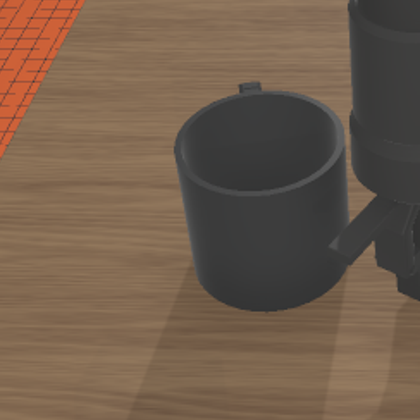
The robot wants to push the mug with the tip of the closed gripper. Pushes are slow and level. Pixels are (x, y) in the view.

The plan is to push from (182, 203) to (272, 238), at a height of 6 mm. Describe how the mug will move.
It slides along with almost no turn.
